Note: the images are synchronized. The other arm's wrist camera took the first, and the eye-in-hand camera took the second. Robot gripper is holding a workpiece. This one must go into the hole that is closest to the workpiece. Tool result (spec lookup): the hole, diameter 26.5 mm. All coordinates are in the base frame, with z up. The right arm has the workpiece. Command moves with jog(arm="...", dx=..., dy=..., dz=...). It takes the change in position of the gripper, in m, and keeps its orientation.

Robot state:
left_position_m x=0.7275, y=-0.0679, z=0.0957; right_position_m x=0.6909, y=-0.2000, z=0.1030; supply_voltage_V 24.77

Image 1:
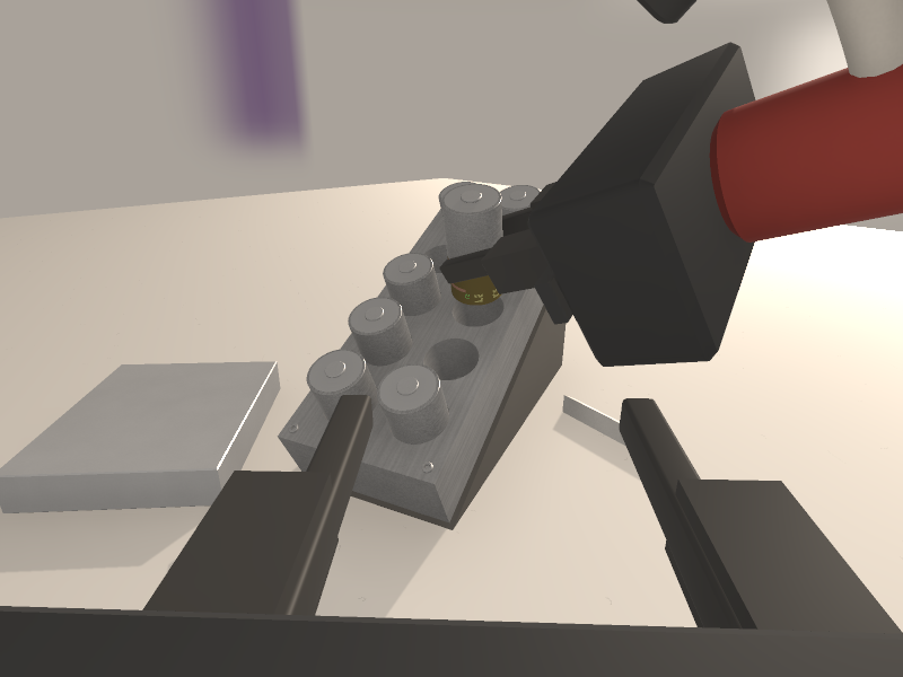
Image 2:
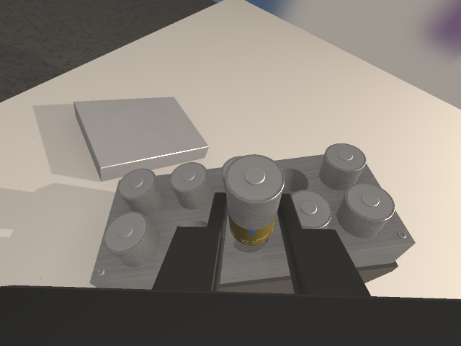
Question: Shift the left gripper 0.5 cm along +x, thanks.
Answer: jog(arm="left", dx=0.0050, dy=0.0000, dz=0.0000)
